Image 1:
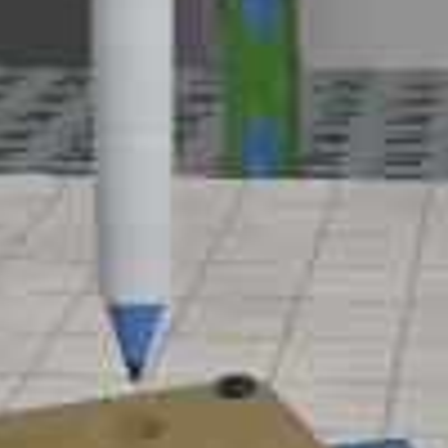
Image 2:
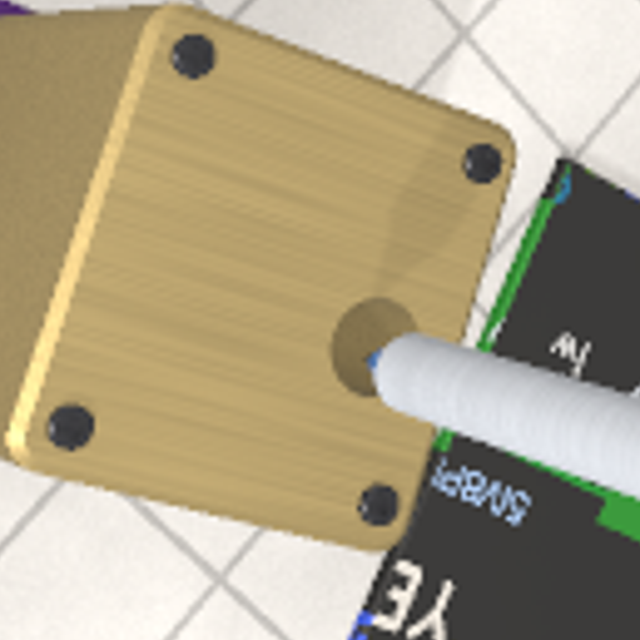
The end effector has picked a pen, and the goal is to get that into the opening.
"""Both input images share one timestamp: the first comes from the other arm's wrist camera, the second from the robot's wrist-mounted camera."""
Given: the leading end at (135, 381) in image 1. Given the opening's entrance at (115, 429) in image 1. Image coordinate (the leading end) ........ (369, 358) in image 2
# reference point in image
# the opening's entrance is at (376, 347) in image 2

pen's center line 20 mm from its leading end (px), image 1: (133, 211)
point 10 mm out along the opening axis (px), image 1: (109, 349)
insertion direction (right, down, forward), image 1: [0.01, 0.88, 0.47]
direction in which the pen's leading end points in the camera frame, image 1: [-0.04, 0.88, 0.48]
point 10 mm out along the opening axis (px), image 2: (418, 355)
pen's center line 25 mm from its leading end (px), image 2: (472, 392)
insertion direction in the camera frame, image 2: [-0.62, 0.00, 0.79]
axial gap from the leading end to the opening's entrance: 7.4 mm
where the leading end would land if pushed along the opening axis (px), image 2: (338, 352)
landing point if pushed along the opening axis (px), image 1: (139, 440)

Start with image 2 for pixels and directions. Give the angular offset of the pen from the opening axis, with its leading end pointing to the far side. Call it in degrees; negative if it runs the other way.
2.0

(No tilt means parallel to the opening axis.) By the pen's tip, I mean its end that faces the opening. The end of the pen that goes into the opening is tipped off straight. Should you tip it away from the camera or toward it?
toward

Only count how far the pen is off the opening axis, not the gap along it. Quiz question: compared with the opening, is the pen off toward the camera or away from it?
Toward it

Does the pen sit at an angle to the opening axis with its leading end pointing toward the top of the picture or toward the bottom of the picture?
up

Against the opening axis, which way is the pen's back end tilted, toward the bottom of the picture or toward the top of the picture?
down
